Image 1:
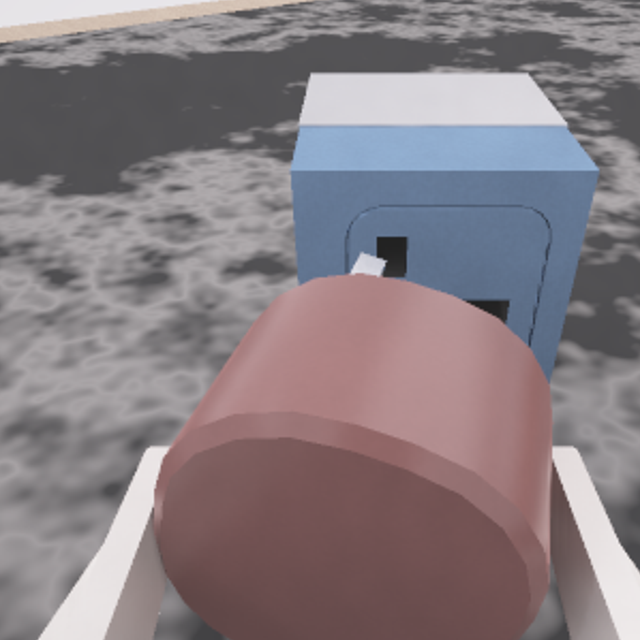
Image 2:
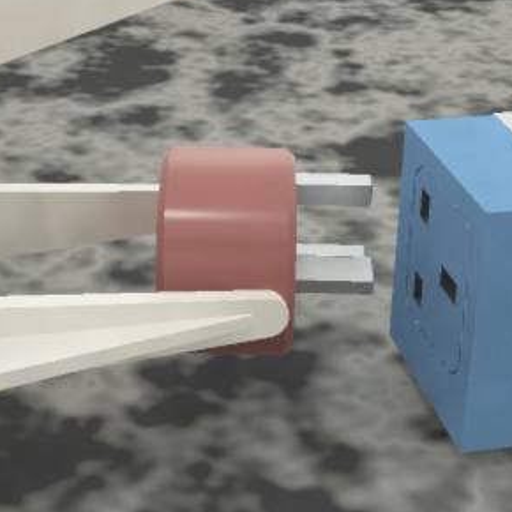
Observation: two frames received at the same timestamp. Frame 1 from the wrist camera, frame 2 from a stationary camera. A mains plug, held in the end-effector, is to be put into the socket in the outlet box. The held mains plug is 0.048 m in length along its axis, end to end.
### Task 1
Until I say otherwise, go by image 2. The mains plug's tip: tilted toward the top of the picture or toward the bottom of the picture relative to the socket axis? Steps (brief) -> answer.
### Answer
Tip at (370, 253)
30 mm back along its center line: (241, 250)
If it were straight, that would be at (244, 264)
The difference has a component of 14.9 px toward the top of the picture
At about 4.38 px/mm, that's 14.9 / 4.38 = 3.4 mm
Its back end leans asin(3.4 / 30) = 7° that way, so its tip points toward the bottom of the picture
Final answer: Down
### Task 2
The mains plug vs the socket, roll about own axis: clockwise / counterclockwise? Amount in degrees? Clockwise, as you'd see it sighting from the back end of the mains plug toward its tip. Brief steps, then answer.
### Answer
Across its tip, its midline runs from (366, 297) to (375, 206)
Matched to the socket, that would run from (367, 306) to (374, 198)
So it's rolled about 13° clockwise
Final answer: Clockwise, 13°
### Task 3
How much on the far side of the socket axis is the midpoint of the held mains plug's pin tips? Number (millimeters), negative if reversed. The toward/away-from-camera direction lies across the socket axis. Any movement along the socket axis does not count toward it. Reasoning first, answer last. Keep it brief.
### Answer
Image 2: tip at (370, 253), socket at (436, 268)
Image 1: tip at (408, 347), socket at (441, 312)
Let g be the gap along the axis, d the offset away from image 2's camera, and s the offset downward in image 2
s ≈ -4.7 mm
In image 2 it looks 14.4 mm out along the axis: 0.94 g + 0.35 d = 14.4
In image 1 it looks -6.3 mm across the axis (right is positive): -0.95 d + 0.3 s = -6.3
Solving: g = 13.4 mm, d = 5.1 mm
Final answer: 5.1
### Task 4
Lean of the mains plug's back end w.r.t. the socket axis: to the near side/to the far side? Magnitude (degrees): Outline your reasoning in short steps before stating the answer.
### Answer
If it were straight, the mains plug would be seen about 73° from end-on
It's seen about 84° from end-on
Its back end leans 84 - 73 = 11° to the far side, so its tip points to the near side
Final answer: Far side, 11°
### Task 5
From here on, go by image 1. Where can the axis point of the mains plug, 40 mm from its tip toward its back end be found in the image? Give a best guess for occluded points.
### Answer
(350, 529)
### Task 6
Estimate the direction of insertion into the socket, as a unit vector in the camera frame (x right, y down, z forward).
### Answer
[0.00, -0.65, 0.76]
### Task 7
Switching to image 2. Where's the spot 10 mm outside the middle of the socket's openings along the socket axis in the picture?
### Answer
(394, 272)
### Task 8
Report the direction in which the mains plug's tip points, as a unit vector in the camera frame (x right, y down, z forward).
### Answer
[1.00, 0.02, -0.04]
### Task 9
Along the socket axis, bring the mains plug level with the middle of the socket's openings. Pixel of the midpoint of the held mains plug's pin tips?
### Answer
(426, 248)
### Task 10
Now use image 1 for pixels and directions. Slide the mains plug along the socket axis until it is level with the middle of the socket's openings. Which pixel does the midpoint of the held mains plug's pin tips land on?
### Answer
(404, 305)
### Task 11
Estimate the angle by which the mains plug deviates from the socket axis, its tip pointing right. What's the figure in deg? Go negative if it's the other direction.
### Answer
13
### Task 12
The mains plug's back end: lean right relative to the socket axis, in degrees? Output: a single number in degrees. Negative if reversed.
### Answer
-13
